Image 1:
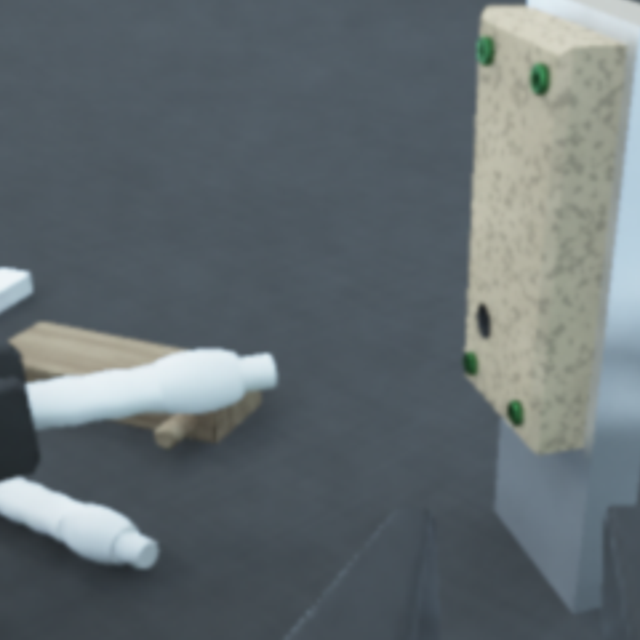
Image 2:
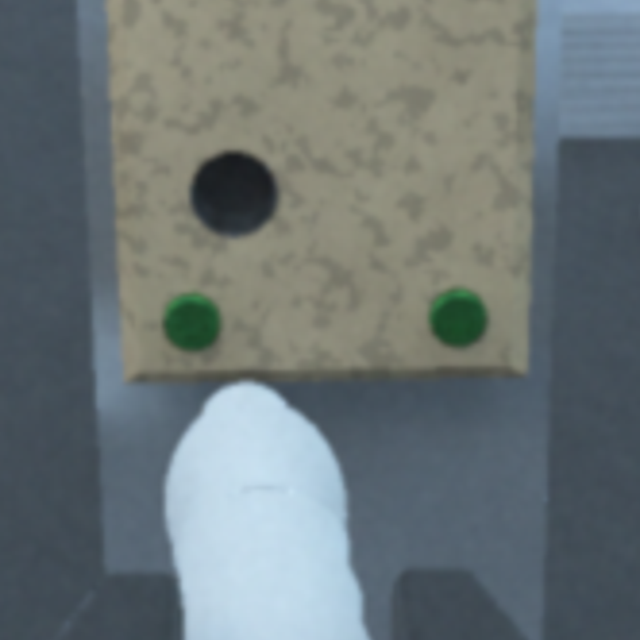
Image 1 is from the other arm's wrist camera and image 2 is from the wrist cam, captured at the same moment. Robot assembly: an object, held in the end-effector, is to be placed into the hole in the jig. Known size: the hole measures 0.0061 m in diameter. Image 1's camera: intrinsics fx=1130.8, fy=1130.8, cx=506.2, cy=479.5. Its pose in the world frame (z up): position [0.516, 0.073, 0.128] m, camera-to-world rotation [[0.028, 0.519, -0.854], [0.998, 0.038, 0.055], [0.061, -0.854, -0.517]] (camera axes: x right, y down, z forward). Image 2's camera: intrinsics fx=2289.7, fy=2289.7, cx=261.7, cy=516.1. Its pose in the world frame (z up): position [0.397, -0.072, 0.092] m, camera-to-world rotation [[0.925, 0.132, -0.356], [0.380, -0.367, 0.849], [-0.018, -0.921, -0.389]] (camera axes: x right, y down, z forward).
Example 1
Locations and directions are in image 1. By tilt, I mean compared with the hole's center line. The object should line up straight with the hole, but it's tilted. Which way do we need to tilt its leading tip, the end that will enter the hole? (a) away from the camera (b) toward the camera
b
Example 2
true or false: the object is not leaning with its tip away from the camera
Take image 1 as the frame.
false
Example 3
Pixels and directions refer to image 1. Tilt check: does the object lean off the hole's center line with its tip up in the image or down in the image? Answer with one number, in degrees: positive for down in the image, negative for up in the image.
-1
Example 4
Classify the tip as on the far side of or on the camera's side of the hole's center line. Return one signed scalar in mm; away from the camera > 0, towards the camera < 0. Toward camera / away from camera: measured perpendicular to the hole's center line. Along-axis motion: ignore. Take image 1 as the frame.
1
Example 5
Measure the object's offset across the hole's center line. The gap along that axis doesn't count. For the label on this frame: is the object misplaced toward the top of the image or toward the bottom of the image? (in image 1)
Bottom
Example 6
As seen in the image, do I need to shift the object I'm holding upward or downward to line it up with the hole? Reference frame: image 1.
upward
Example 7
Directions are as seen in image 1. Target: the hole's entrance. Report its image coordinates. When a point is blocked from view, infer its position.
x=483, y=321
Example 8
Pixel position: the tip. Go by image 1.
x=271, y=371
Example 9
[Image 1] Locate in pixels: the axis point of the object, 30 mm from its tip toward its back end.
x=79, y=400
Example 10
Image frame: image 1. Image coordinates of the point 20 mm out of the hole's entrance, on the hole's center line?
x=374, y=334
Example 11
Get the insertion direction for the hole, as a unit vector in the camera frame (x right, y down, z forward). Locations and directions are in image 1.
[0.91, -0.16, 0.37]
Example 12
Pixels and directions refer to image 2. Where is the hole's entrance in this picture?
x=234, y=194
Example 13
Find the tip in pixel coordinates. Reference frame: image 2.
x=244, y=425
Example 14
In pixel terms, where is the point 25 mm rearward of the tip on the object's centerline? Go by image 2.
x=268, y=604
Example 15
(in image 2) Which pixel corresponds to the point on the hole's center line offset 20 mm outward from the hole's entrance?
x=229, y=274
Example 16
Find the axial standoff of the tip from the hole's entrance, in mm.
38 mm
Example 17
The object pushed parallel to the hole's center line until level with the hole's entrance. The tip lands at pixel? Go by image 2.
x=250, y=245
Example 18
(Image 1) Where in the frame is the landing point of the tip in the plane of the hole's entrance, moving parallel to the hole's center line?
x=485, y=344
